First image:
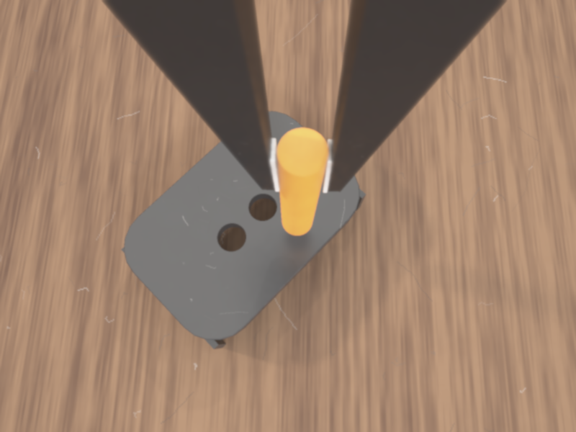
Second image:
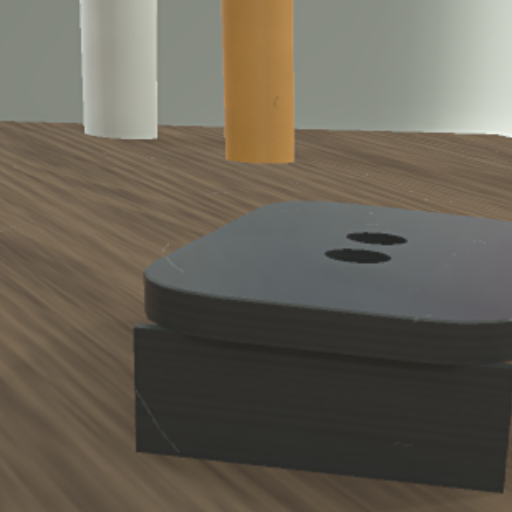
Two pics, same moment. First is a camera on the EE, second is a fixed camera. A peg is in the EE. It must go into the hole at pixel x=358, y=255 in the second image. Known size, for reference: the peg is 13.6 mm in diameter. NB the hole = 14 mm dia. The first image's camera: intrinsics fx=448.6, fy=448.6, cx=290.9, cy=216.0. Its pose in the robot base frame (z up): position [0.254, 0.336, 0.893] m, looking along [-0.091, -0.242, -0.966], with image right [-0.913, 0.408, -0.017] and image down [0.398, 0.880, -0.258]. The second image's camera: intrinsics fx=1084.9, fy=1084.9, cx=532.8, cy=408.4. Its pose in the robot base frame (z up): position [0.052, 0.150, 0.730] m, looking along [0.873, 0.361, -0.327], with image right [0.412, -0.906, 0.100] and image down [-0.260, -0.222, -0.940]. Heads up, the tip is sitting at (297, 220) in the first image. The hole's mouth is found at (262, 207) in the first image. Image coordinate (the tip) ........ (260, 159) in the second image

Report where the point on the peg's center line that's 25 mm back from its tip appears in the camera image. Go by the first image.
(298, 206)
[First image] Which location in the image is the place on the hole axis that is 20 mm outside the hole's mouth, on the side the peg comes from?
(259, 194)
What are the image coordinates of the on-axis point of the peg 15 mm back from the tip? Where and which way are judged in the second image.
(258, 82)
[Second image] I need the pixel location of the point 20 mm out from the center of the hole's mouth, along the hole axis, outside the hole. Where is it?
(362, 159)
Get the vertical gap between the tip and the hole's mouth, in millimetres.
18.3 mm
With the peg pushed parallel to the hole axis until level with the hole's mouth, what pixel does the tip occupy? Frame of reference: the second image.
(258, 248)
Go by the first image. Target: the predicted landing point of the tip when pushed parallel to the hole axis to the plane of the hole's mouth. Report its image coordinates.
(297, 230)
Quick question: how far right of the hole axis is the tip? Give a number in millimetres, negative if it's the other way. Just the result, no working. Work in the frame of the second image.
-20.4
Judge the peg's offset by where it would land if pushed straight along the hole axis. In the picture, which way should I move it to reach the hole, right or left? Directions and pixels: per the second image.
right
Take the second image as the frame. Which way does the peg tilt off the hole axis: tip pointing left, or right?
Right
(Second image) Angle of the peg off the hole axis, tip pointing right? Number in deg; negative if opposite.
2
